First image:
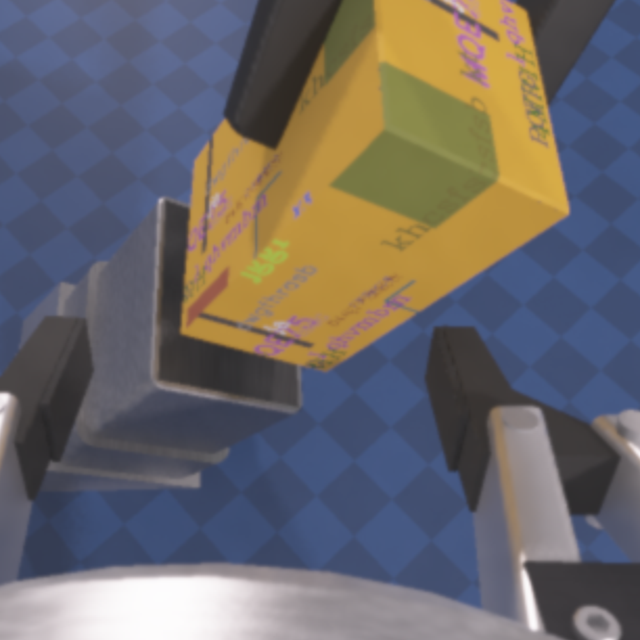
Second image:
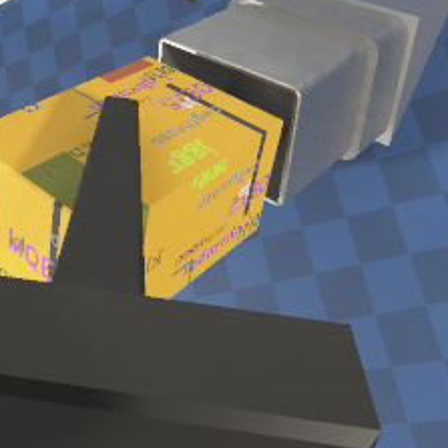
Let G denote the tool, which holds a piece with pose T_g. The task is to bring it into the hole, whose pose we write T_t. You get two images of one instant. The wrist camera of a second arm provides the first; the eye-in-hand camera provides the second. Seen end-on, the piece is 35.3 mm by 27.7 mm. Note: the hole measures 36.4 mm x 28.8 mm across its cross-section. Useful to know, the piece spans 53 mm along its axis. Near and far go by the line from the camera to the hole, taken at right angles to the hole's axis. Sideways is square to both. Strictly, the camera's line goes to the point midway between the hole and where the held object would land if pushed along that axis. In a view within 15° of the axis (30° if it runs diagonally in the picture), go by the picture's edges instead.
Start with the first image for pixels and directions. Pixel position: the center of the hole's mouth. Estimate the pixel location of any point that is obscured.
[232, 303]
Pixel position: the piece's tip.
[257, 266]
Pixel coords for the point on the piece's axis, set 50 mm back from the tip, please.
[450, 77]
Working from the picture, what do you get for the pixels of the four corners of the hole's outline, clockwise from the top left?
[165, 200], [291, 242], [298, 407], [158, 380]
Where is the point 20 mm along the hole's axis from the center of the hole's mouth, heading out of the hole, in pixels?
[292, 255]
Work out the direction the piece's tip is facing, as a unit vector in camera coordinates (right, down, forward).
[-0.50, 0.39, 0.78]
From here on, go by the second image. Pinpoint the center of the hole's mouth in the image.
[218, 119]
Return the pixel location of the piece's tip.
[202, 139]
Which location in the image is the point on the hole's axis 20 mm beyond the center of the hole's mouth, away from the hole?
[163, 153]
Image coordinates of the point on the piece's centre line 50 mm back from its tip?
[35, 237]
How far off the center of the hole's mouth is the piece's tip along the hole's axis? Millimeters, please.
10 mm
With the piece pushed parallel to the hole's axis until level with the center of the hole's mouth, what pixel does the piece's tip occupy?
[228, 123]
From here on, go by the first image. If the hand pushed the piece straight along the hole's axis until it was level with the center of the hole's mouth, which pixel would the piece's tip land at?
[230, 289]
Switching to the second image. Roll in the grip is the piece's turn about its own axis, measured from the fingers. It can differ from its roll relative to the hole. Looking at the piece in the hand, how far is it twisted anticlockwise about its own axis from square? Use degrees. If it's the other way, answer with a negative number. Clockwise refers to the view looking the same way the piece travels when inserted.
0
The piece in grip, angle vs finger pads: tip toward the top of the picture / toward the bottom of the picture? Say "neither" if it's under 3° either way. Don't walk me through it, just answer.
neither
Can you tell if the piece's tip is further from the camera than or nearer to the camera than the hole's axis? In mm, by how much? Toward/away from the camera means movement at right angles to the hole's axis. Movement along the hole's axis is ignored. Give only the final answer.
Nearer, 2 mm
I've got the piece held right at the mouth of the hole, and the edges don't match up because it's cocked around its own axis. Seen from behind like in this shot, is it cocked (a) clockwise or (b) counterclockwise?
a
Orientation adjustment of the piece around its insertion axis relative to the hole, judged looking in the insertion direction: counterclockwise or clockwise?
counterclockwise
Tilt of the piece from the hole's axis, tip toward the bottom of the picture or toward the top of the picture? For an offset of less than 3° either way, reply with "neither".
neither
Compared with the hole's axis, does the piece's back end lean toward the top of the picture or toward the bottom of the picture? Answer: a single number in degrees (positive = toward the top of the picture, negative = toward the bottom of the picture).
1
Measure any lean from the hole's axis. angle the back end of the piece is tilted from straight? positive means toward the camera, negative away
+3°
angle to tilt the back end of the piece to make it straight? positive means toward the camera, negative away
-3°
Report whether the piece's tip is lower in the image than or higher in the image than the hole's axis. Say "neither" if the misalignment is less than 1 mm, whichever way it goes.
Lower
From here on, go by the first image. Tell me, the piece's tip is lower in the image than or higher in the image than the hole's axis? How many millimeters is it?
Higher, 2 mm
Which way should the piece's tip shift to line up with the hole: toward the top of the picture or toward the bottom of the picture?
Down
